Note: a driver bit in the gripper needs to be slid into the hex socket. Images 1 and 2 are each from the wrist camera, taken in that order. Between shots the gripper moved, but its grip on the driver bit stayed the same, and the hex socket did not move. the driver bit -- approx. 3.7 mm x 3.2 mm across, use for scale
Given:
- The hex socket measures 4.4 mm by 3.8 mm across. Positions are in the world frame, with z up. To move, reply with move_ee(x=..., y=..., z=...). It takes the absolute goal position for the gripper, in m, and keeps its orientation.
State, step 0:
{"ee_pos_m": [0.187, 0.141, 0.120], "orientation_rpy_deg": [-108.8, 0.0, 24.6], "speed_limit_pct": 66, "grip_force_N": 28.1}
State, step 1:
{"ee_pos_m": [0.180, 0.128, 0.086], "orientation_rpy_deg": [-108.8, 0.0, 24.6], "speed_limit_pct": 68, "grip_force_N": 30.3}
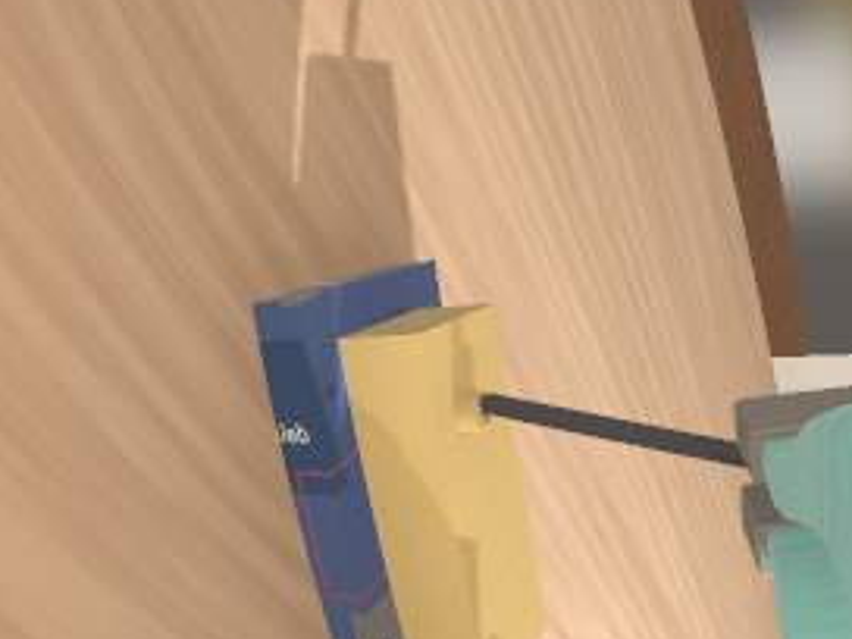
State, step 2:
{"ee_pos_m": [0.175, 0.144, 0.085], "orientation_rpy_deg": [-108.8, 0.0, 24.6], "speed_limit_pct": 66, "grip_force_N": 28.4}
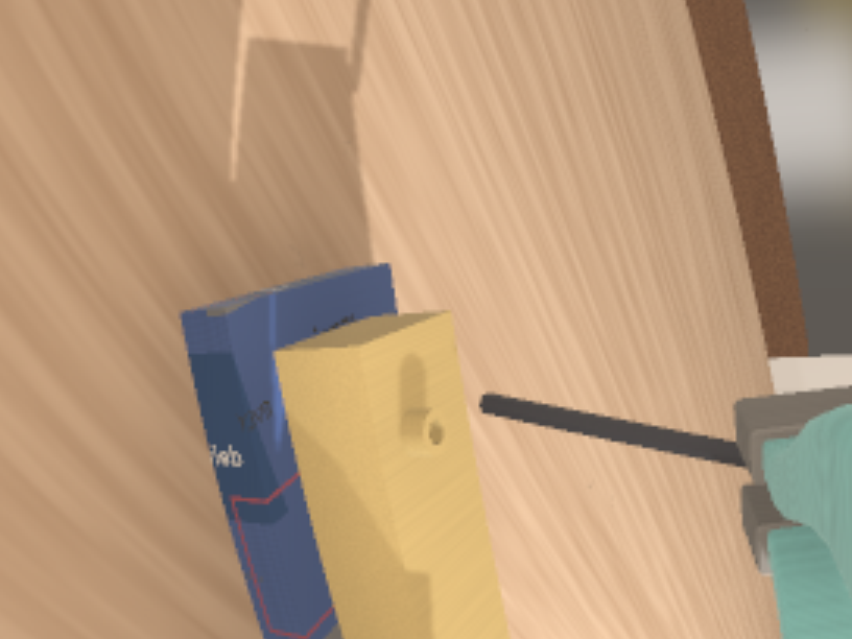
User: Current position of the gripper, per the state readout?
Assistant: [0.175, 0.144, 0.085]
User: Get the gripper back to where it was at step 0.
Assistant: move_ee(x=0.187, y=0.141, z=0.120)
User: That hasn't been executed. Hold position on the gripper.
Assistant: move_ee(x=0.175, y=0.144, z=0.085)
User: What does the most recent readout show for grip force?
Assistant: 28.4 N
